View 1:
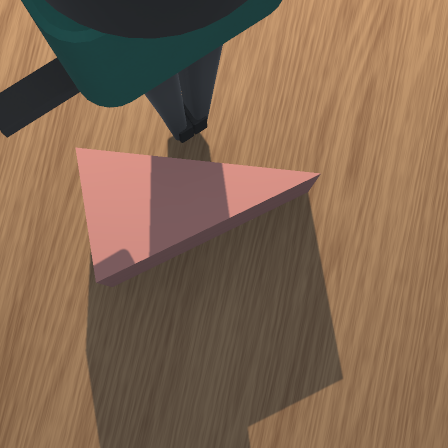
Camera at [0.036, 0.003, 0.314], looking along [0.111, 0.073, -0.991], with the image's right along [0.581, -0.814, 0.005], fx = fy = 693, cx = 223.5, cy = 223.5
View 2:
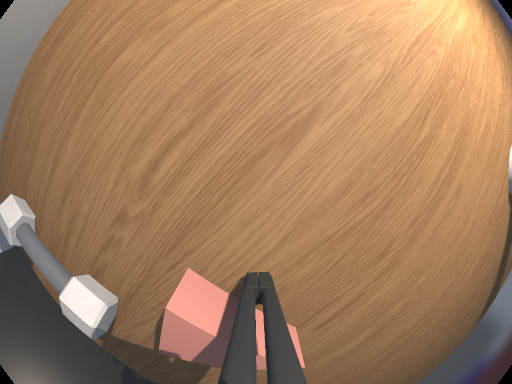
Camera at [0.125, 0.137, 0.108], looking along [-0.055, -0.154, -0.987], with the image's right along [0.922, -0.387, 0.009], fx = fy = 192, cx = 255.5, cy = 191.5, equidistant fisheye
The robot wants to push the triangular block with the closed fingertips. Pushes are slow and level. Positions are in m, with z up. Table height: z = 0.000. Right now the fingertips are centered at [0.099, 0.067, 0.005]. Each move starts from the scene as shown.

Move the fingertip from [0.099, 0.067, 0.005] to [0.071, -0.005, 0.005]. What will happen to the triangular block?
It slides, and turns clockwise by about 40° (seen from above).

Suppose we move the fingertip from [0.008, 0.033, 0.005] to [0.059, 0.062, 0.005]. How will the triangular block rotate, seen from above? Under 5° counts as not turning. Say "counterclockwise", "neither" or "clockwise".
clockwise

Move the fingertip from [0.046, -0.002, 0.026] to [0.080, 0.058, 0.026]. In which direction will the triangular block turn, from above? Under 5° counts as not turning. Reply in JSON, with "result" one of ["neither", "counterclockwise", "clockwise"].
{"result": "counterclockwise"}

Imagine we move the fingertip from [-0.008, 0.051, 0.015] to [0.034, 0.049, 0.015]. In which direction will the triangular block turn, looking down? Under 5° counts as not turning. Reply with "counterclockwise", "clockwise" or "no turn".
no turn

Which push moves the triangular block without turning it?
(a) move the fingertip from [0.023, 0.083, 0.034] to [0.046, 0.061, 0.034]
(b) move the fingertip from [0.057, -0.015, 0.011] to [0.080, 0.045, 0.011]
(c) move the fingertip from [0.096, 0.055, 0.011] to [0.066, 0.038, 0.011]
(a)

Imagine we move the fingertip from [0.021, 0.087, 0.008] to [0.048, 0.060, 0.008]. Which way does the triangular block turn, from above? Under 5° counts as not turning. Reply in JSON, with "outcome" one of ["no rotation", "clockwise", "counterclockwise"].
{"outcome": "no rotation"}

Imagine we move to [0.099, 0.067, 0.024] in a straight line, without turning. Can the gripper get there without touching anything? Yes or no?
Yes

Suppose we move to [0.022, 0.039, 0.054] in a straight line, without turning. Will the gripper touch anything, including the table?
Yes.
